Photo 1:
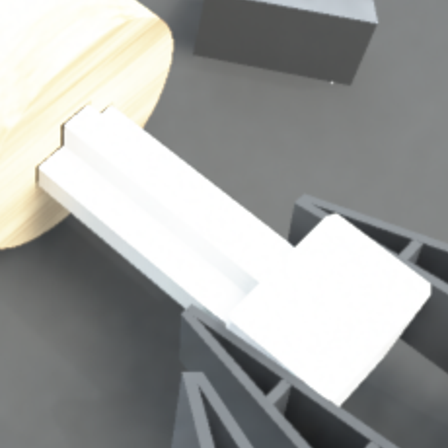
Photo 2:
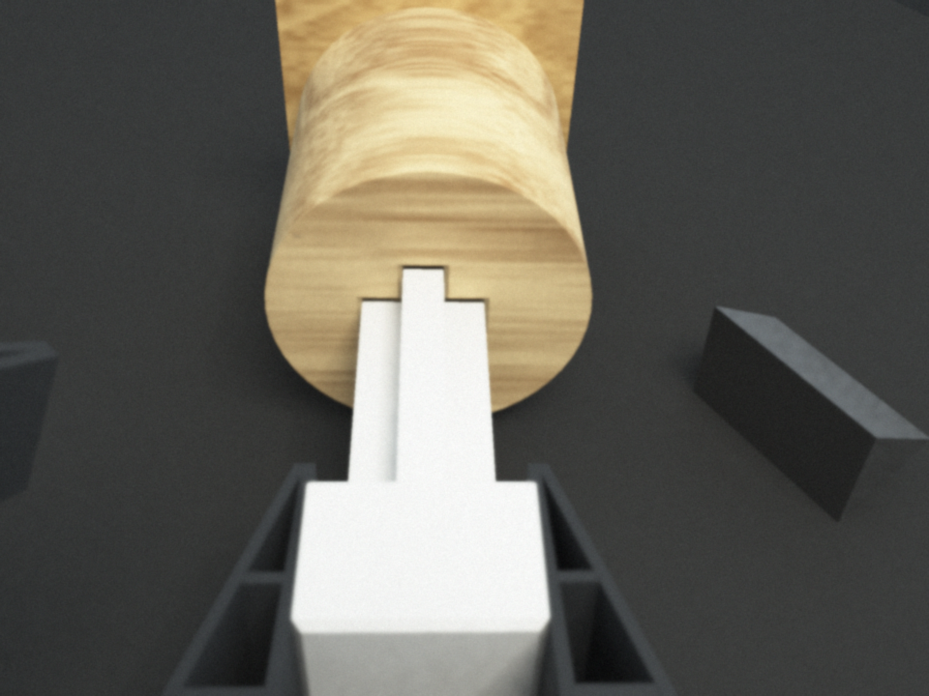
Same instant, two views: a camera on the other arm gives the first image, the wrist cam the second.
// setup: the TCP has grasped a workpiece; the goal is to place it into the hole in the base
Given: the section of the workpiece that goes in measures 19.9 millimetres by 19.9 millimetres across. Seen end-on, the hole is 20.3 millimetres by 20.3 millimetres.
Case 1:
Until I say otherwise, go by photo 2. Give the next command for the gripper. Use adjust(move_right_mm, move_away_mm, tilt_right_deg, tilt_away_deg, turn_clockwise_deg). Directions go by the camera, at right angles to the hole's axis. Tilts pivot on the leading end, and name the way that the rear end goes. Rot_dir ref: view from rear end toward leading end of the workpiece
adjust(0.0, 0.0, 0, 0, 0)
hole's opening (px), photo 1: (74, 145)
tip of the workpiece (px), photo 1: (75, 145)
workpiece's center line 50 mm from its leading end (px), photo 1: (279, 310)
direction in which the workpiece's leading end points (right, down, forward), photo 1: [-0.71, -0.62, 0.34]
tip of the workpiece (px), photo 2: (423, 317)
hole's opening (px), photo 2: (423, 316)
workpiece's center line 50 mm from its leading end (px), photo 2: (421, 565)
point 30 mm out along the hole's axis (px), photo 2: (422, 451)
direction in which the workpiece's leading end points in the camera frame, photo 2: [-0.03, -0.67, 0.74]
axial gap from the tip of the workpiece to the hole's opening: 0.2 mm
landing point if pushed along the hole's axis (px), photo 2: (423, 316)
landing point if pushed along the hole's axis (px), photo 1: (74, 145)
